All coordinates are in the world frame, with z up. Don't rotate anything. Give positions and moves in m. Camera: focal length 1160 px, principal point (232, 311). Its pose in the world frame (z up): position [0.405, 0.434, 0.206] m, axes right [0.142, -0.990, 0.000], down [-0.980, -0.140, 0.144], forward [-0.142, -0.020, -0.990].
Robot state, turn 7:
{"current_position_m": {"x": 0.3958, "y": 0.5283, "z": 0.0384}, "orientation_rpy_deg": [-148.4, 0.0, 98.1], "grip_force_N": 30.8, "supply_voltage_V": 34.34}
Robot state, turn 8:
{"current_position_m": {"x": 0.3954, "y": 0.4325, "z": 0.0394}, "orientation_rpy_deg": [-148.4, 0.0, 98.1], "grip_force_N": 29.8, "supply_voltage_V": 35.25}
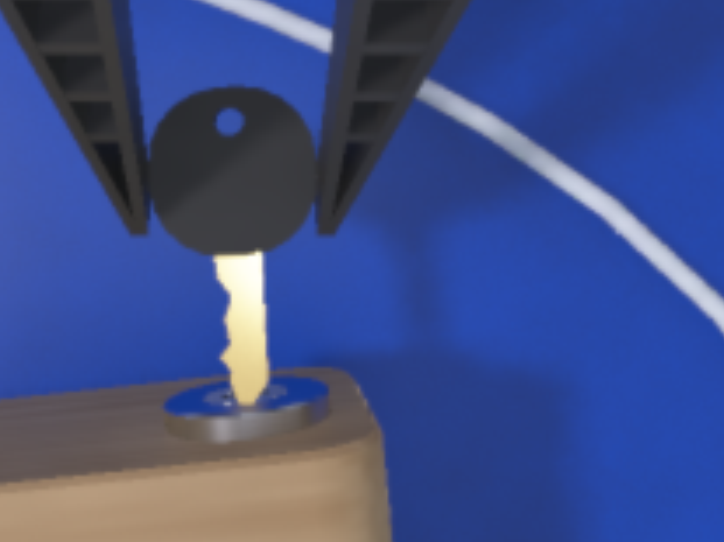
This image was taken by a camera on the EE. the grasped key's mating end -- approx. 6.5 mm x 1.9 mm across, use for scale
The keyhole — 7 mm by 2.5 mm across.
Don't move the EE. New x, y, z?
{"x": 0.3954, "y": 0.4325, "z": 0.0394}
